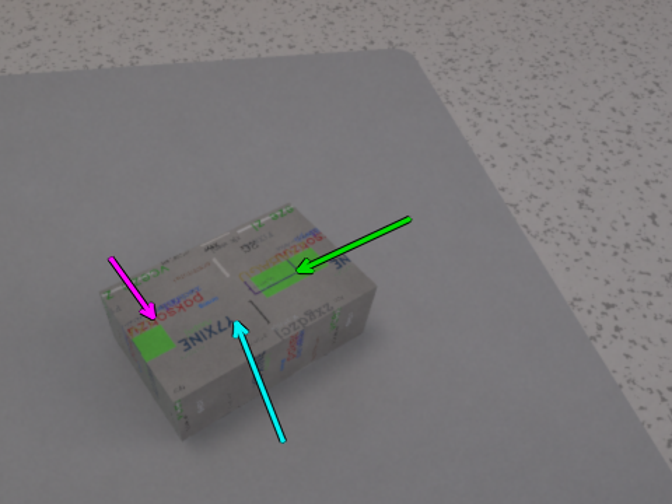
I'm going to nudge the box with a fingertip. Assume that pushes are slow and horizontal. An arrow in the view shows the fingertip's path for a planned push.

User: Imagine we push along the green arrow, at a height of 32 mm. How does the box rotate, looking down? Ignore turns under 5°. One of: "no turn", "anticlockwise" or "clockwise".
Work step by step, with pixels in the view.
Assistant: The push goes from (408, 219) to (299, 270).
In the view, it goes mostly left.
The center of mass is at (239, 313). Projected to the push's height, it's at (239, 296).
The push's line passes through the center of mass.
Pushing left, through the center of mass, slides it with almost no turn.
Answer: no turn
